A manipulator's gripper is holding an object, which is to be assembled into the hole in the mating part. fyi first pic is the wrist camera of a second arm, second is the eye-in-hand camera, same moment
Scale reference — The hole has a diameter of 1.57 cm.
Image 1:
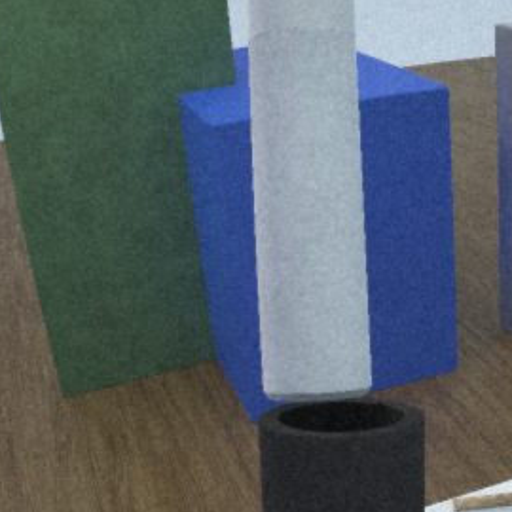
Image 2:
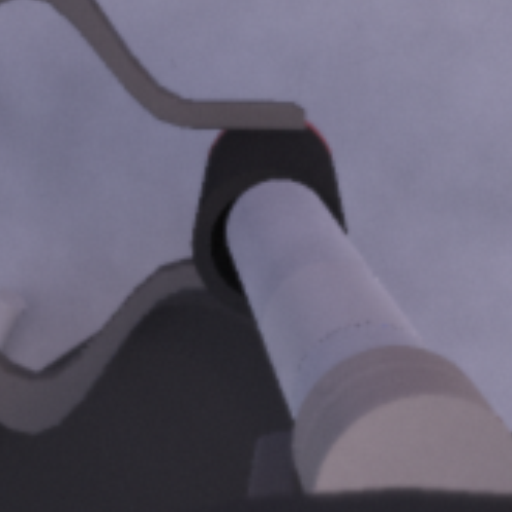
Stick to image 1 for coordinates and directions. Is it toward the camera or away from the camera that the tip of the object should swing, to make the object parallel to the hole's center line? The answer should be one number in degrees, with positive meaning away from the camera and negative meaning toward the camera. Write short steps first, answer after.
If it were straight, the object would be seen about 78° from end-on
It's seen about 84° from end-on
Its rear end leans 84 - 78 = 6° away from the camera, so its tip points toward the camera
So: 6

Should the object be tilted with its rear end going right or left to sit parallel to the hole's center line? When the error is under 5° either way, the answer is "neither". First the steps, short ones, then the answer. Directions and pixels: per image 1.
Tip at x=318, y=395
30 mm back along its center line: x=306, y=155
If it were straight, that would be at x=311, y=152
The difference has a component of 5.4 px left
At about 8.17 px/mm, that's 5.4 / 8.17 = 0.7 mm
Its rear end leans asin(0.7 / 30) = 1° that way, so its tip points right
So: neither

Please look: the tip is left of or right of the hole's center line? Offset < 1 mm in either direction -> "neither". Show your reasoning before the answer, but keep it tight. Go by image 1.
Tip at x=318, y=395, hole at x=341, y=416
Gap along the axis ≈ 2.5 mm
Pushed straight in, it lands at x=318, y=414
Its miss has a component of 22.4 px left
Scale that way ≈ 8.02 px/mm
Offset = 22.4 / 8.02 = 2.8 mm
So: Left

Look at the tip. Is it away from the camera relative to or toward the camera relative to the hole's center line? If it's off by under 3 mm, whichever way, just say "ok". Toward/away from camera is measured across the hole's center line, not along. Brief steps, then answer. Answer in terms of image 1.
Image 1: tip at x=318, y=395, hole at x=341, y=416
Image 2: tip at x=277, y=229, hole at x=270, y=245
Let g be the gap along the axis, d the offset away from image 1's camera, and s the offset to the right in image 1
s ≈ -2.8 mm
In image 1 it looks 2.6 mm out along the axis: 0.97 g + 0.24 d = 2.6
In image 2 it looks 1.0 mm across the axis (right is positive): 1.0 d + 0.01 s = 1.0
Solving: g = 2.4 mm, d = 1.0 mm
So: ok
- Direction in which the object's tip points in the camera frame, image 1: [0.05, 0.99, 0.09]
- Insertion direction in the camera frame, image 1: [0.02, 0.98, 0.20]
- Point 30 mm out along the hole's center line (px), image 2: x=270, y=312
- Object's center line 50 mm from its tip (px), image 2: x=337, y=341
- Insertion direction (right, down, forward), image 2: [-0.12, -0.14, 0.98]
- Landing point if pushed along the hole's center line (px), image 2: x=277, y=224
